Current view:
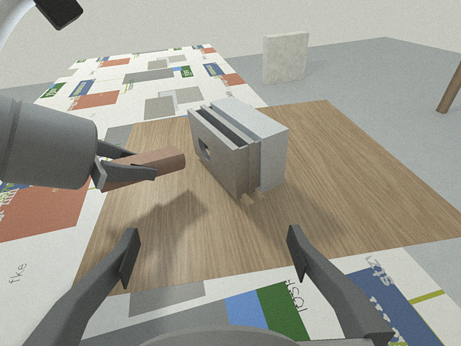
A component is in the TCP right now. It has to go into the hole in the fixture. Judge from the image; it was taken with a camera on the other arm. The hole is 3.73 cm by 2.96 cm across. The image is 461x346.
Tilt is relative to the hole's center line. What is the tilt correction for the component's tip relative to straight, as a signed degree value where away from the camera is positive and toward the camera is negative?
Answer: -10°
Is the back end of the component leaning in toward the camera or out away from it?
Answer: toward
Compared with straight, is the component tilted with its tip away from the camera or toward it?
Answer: It's tilted with its tip away from the camera.
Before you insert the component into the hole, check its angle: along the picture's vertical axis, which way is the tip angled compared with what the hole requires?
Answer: Down
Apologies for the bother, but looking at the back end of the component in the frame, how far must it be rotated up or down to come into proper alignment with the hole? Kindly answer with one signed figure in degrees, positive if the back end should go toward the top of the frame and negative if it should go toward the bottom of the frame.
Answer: -5°
